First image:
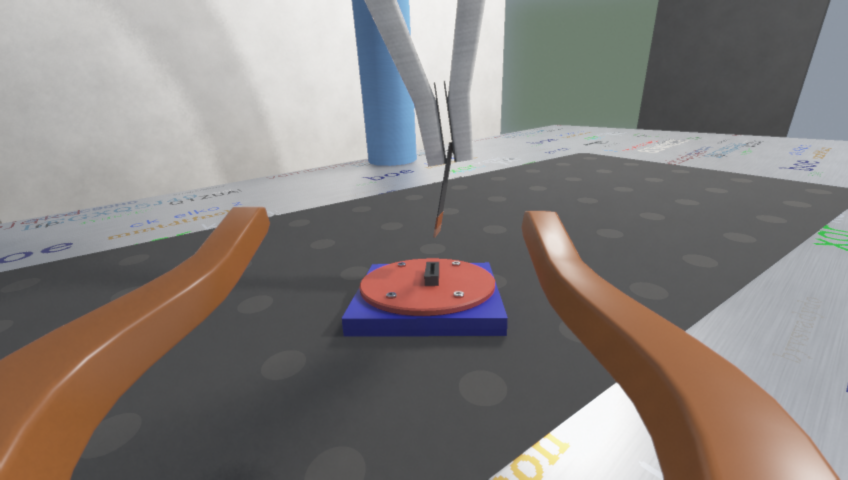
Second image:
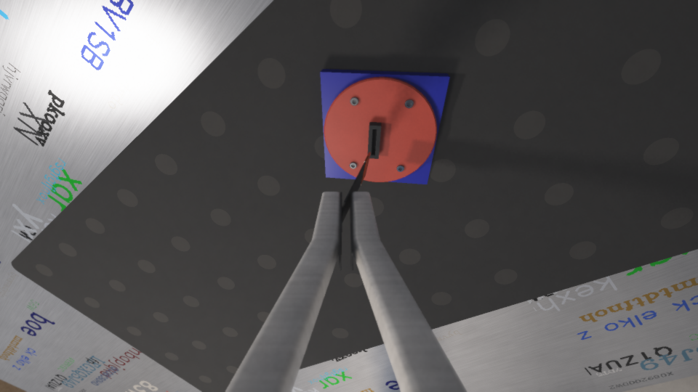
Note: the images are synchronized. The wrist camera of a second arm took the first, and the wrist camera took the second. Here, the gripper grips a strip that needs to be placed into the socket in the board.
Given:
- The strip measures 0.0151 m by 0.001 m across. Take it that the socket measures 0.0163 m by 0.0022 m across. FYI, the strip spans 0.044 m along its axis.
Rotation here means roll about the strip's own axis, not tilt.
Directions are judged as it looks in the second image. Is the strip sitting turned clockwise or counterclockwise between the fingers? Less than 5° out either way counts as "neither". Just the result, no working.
Clockwise
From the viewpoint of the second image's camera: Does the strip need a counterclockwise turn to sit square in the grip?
Yes
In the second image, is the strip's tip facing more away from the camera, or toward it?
Away
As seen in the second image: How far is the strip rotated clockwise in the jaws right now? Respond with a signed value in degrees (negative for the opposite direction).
+9
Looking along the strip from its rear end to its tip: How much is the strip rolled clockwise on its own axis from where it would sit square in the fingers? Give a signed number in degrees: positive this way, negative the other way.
+9
